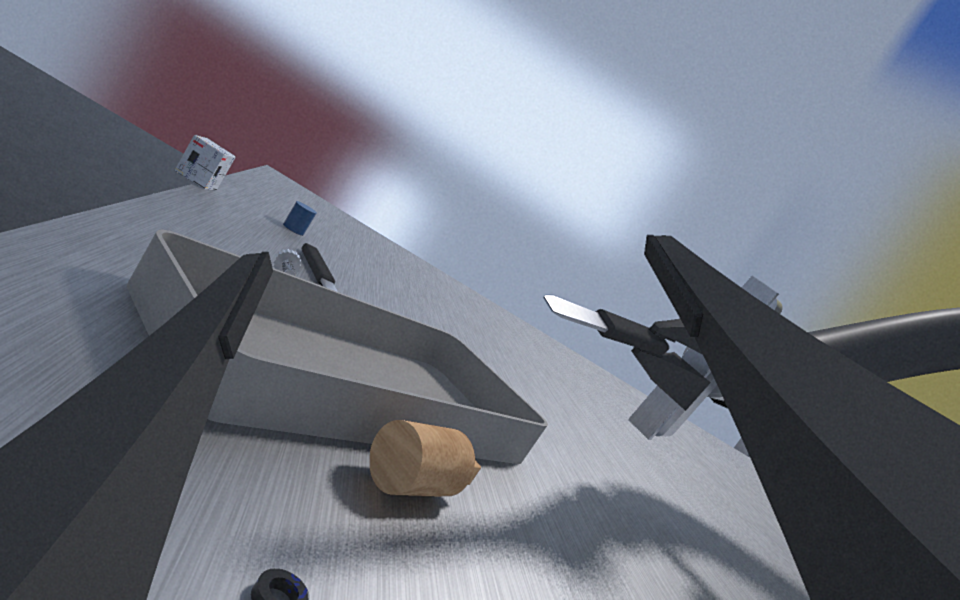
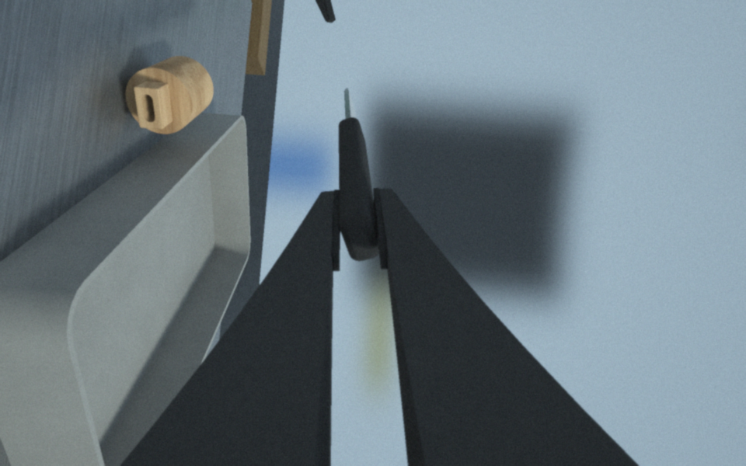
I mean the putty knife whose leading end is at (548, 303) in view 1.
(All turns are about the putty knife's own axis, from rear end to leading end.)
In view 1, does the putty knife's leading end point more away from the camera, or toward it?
Toward

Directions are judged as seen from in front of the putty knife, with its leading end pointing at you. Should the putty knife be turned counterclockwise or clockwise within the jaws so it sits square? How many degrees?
14° counterclockwise
